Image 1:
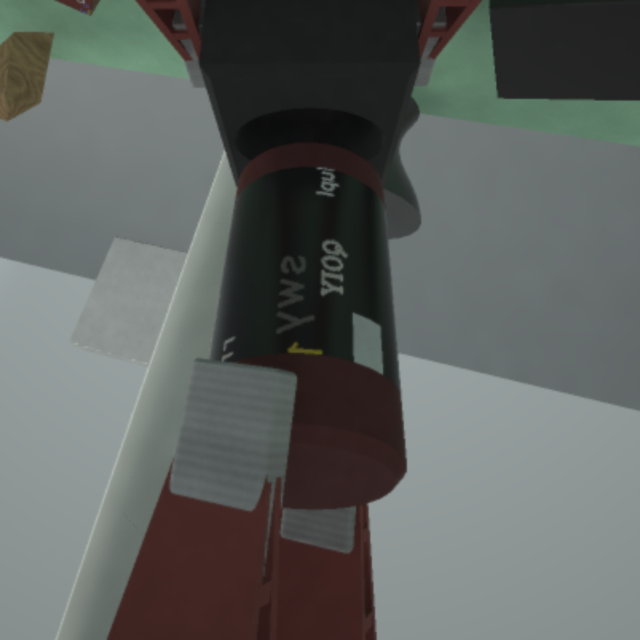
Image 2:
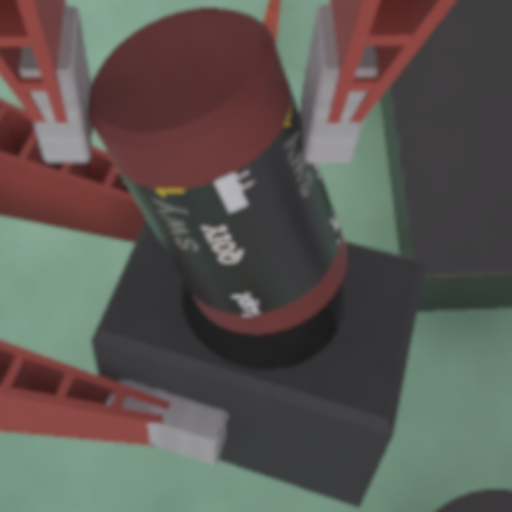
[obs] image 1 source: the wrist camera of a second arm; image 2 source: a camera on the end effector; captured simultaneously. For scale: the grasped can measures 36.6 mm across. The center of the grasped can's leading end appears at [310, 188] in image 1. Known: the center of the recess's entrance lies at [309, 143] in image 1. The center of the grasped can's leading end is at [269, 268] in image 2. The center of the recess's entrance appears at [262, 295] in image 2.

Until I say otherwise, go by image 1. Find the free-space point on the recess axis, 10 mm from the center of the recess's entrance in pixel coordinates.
[309, 179]
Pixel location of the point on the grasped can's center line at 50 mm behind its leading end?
[302, 394]
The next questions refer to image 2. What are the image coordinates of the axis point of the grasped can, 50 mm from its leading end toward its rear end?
[198, 119]
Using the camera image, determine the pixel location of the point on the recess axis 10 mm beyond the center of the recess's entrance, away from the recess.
[264, 272]
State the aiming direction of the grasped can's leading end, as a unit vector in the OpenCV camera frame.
[0.36, 0.65, 0.67]
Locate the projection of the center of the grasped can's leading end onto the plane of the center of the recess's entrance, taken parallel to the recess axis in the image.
[265, 295]
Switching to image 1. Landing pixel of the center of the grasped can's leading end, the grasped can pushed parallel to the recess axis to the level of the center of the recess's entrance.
[310, 145]
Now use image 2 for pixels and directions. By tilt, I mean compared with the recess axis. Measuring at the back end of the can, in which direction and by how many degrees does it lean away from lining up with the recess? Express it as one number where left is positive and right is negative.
+19.6°
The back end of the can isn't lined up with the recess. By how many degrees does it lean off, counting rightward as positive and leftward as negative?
-19.6°
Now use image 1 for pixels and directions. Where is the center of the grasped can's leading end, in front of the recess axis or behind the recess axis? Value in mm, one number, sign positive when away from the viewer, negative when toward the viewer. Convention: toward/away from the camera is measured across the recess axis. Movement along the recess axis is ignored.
0.9
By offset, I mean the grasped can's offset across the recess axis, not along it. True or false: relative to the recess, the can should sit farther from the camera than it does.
False
